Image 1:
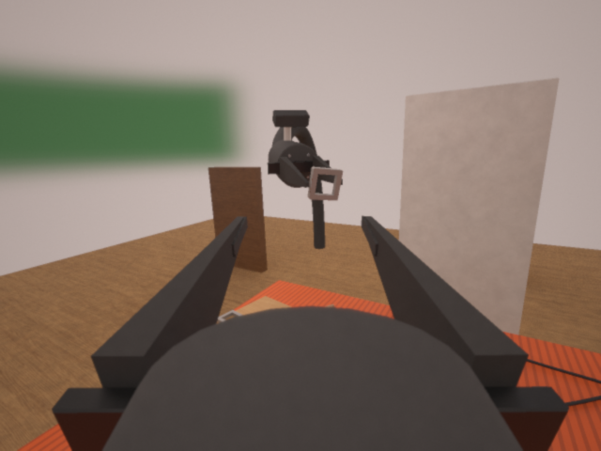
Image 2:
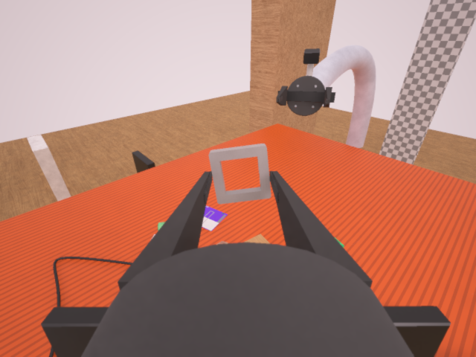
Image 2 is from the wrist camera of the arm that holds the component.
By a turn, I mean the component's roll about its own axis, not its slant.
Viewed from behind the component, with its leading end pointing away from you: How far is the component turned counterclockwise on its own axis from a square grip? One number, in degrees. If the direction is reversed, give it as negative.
7

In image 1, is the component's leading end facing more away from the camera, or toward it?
toward

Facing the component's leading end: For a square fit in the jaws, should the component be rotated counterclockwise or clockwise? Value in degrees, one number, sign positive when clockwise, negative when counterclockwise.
-7

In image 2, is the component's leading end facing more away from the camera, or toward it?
away

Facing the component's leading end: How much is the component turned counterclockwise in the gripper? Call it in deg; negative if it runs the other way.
-7
